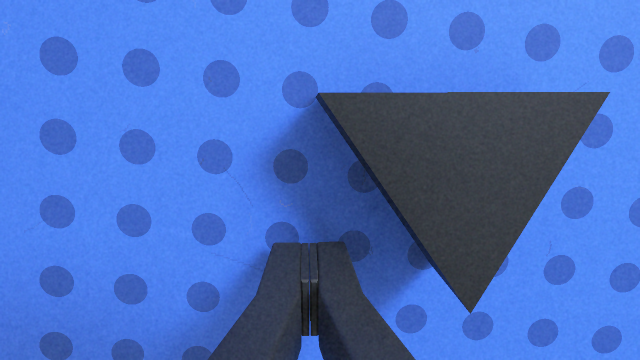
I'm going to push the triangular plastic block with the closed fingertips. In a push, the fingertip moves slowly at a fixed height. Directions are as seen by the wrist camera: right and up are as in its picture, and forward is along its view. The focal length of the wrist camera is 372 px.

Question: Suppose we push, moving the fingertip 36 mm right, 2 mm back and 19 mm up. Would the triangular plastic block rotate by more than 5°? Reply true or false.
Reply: true

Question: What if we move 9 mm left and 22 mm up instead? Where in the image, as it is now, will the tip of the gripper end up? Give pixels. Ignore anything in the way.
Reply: (280, 195)

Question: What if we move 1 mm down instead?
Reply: (309, 269)

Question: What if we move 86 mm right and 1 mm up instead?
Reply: (595, 264)
